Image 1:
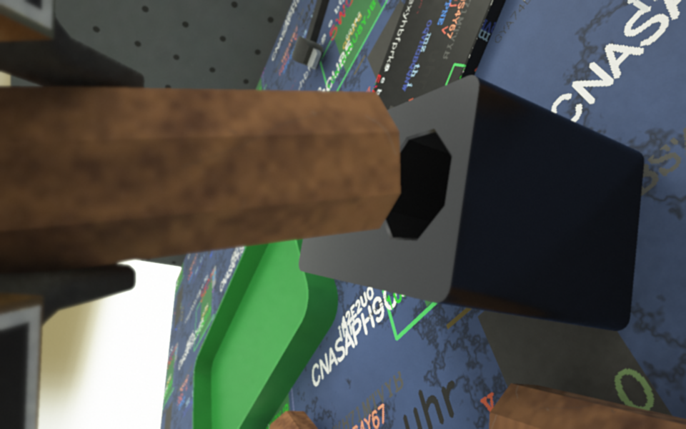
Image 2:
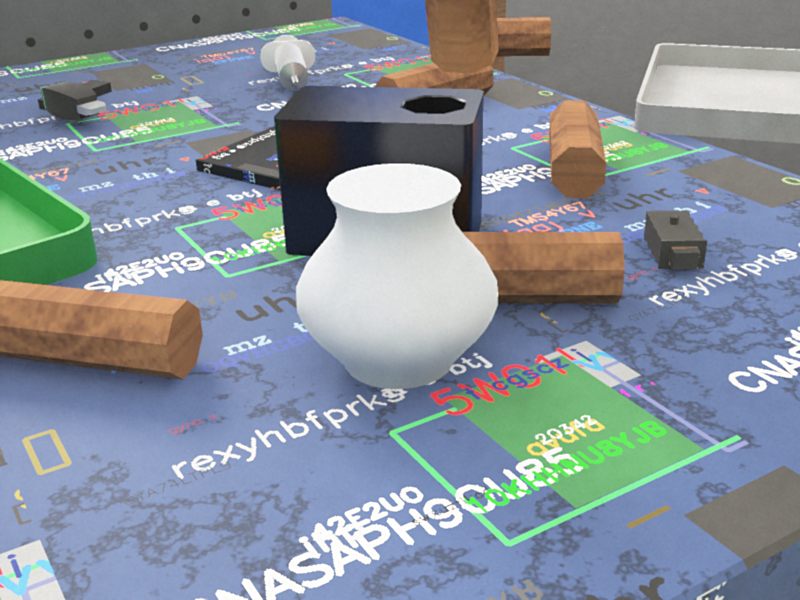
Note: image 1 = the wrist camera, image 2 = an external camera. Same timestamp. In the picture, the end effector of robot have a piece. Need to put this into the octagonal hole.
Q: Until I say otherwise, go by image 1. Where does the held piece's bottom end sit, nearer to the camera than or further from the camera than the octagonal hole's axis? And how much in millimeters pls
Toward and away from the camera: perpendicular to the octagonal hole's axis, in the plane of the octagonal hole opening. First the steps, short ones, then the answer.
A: Image 1: tip at x=364, y=161, octagonal hole at x=411, y=185
Image 2: tip at x=464, y=55, octagonal hole at x=433, y=104
Let g be the gap along the axis, d the offset away from image 1's camera, and s the offset downward in image 1
s ≈ -2.3 mm
In image 1 it looks 10.7 mm out along the axis: 0.83 g + 0.56 d + 0.01 s = 10.7
In image 2 it looks 13.3 mm across the axis (right is positive): -0.92 d - 0.39 s = 13.3
Solving: g = 22.0 mm, d = -13.5 mm
So: 13.5 mm nearer

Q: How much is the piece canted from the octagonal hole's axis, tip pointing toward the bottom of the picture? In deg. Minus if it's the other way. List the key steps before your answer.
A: Tip at x=364, y=161
50 mm back along its center line: x=92, y=176
If it were straight, that would be at x=98, y=79
The difference has a component of 94.3 px toward the bottom of the picture
At about 6.21 px/mm, that's 94.3 / 6.21 = 15.2 mm
Its tail end leans asin(15.2 / 50) = 18° that way, so its tip points toward the top of the picture
So: -18
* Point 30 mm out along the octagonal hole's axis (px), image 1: x=305, y=154
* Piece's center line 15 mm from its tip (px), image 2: x=462, y=23
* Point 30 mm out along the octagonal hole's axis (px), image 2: x=433, y=35
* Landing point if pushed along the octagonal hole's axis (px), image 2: x=464, y=105
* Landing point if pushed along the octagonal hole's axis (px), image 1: x=445, y=186

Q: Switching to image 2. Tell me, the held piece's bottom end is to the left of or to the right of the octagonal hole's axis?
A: Right
